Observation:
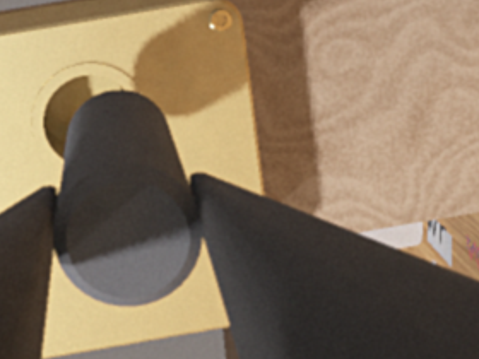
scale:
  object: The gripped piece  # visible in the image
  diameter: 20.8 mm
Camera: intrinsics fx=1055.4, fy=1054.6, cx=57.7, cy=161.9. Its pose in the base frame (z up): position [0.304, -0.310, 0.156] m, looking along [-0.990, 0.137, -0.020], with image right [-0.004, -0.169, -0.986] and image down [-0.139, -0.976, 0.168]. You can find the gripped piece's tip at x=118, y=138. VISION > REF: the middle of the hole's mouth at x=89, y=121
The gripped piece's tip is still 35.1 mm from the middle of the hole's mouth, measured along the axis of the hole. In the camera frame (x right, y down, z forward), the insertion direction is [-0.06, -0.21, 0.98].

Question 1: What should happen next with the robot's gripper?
Tilt the gripped piece's back end 5° right, pivoting on its tip. Shift the gripped piece 2.9 mm left and 2.6 mm toward the bottom of the picture. Then push it straight in.
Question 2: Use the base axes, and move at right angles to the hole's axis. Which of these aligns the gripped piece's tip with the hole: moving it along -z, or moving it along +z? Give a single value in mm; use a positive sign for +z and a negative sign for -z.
3.2
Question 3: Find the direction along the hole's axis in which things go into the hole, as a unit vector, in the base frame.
[-0.94, 0.35, 0.00]
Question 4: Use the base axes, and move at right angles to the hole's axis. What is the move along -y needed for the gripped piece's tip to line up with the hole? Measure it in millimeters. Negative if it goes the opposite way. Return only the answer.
2.0
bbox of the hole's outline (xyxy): [42, 74, 136, 167]
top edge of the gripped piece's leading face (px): x=119, y=97
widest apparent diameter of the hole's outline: 94 px
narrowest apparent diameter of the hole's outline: 92 px
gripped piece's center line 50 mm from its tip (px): x=124, y=201
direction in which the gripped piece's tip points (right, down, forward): [0.04, -0.22, 0.98]
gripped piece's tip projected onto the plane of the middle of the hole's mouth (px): x=102, y=110
